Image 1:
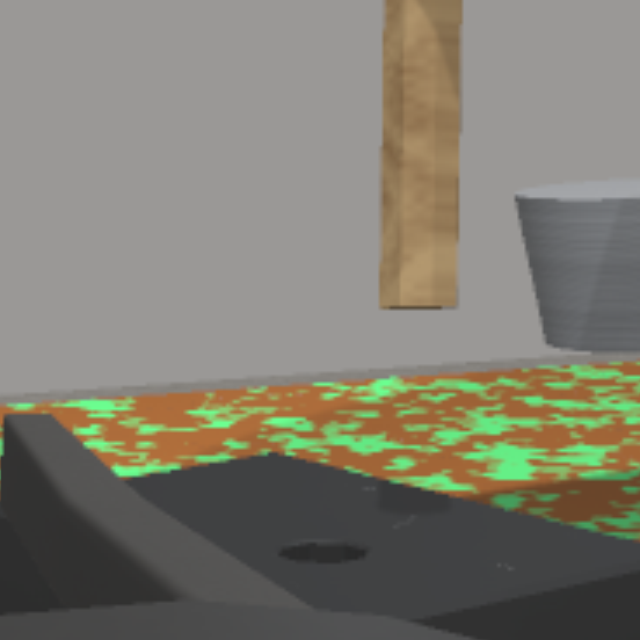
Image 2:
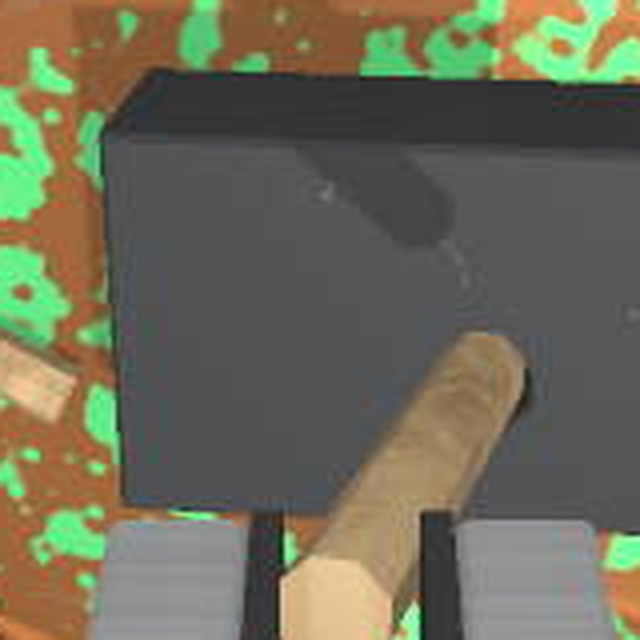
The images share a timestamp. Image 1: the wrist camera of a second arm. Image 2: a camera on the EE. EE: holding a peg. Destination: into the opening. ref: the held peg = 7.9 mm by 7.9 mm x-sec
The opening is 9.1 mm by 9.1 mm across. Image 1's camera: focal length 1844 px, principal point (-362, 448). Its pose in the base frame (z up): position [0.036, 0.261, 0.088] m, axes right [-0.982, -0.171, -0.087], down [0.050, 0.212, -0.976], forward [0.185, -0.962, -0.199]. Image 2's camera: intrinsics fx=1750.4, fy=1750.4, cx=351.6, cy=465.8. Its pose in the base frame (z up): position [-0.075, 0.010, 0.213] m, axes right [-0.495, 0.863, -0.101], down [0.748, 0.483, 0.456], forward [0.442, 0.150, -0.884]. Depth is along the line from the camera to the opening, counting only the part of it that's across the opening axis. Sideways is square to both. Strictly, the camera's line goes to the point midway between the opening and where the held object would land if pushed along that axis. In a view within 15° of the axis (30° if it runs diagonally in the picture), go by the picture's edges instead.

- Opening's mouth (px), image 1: (322, 550)
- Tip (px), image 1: (418, 307)
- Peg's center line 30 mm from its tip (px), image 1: (422, 40)
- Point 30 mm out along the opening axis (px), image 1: (319, 286)
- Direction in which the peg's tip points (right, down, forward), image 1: [0.00, 1.00, 0.02]
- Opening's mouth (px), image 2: (490, 390)
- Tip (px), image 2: (483, 371)
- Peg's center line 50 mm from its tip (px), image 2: (370, 553)
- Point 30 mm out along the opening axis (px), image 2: (481, 515)
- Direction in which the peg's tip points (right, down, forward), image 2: [0.23, -0.31, 0.92]
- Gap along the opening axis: 25.9 mm
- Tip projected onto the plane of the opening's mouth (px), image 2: (491, 277)
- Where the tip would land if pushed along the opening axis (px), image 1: (418, 530)
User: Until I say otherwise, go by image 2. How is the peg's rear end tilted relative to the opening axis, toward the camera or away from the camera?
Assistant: Toward
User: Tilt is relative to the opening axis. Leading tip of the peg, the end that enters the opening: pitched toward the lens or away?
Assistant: Away
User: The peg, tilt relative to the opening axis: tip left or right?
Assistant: Right
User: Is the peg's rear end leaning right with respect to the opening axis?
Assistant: No
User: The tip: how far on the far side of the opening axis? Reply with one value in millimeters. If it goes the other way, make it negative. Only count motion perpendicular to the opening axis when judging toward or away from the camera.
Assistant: -13.9
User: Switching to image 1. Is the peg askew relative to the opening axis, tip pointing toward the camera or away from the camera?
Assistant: Toward
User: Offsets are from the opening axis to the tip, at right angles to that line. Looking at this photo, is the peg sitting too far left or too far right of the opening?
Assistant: It's sitting too far right.
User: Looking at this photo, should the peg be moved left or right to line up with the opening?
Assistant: It should be moved left.
